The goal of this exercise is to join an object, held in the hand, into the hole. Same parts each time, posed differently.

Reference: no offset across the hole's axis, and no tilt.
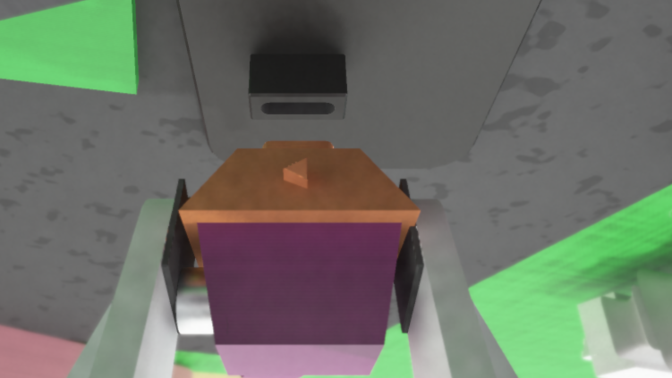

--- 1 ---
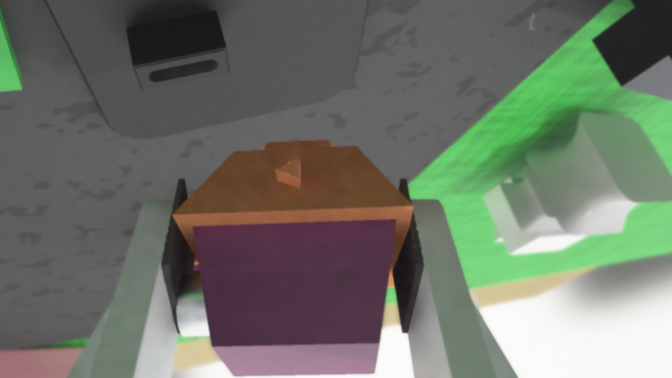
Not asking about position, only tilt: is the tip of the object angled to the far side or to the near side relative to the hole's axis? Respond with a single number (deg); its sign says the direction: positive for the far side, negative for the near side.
+6
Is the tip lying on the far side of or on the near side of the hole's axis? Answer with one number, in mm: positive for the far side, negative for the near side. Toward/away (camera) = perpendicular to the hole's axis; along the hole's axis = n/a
0
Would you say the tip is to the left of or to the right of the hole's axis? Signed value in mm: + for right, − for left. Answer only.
+15
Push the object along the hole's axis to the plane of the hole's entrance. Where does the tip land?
[268, 48]

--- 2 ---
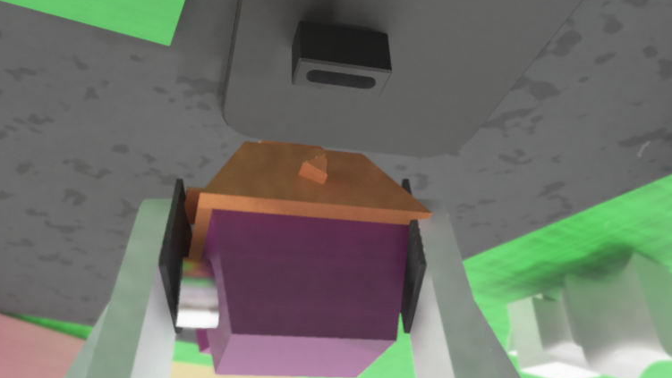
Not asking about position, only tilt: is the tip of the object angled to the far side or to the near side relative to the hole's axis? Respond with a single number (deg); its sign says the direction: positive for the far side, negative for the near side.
+3
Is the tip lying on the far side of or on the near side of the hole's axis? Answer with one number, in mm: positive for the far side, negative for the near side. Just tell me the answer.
+1
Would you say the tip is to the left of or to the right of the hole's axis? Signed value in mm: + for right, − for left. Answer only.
-8
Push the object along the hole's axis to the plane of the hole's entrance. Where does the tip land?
[291, 83]

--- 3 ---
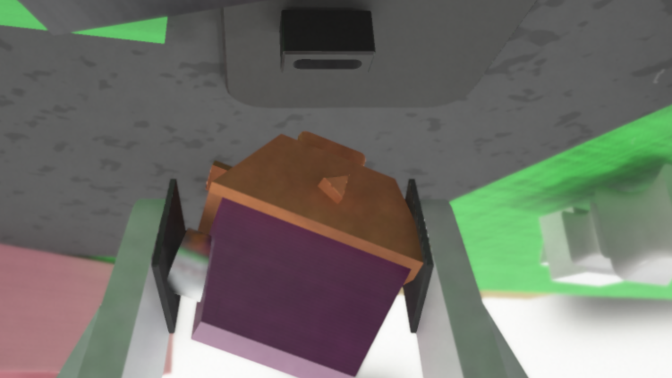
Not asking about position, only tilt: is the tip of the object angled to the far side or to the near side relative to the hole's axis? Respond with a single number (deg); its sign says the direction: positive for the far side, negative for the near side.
+8
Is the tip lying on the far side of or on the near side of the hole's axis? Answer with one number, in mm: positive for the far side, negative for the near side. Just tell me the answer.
-5
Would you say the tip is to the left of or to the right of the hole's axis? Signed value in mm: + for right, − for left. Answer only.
0
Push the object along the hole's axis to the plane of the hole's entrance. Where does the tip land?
[326, 49]

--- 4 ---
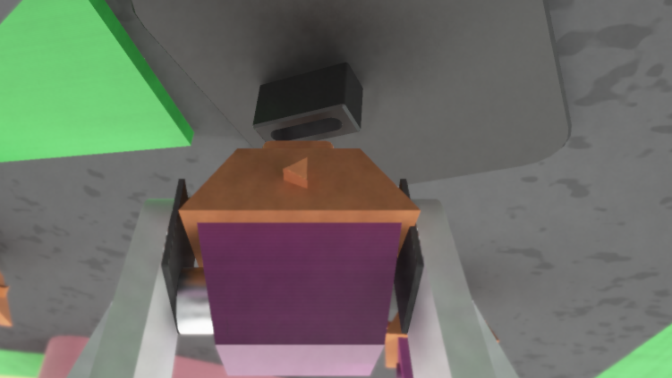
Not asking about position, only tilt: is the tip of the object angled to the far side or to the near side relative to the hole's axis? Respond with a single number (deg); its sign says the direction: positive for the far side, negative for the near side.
-1
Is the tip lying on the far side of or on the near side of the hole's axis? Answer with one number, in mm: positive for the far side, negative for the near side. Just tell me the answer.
+2
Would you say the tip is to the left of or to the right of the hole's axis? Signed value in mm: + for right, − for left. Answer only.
-1
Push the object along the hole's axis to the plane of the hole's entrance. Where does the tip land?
[298, 137]
